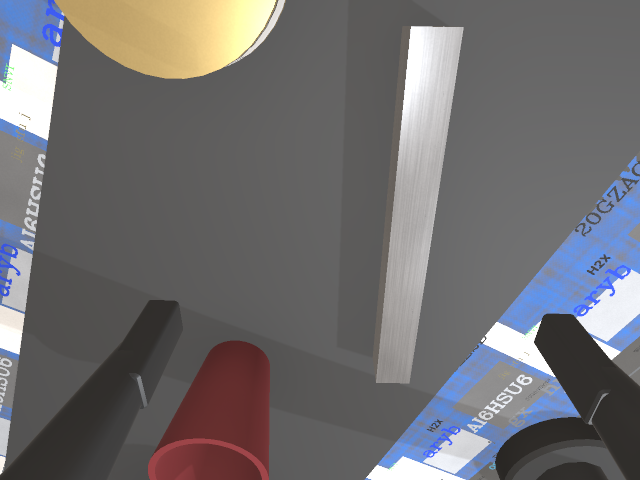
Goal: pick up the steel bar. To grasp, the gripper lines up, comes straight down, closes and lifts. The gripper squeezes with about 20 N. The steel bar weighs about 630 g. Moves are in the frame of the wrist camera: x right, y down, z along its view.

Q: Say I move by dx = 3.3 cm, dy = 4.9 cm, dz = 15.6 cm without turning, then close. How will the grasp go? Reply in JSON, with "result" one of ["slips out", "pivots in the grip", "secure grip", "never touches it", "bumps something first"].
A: {"result": "pivots in the grip"}

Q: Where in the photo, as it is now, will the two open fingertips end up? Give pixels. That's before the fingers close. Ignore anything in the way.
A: [320, 348] and [458, 353]
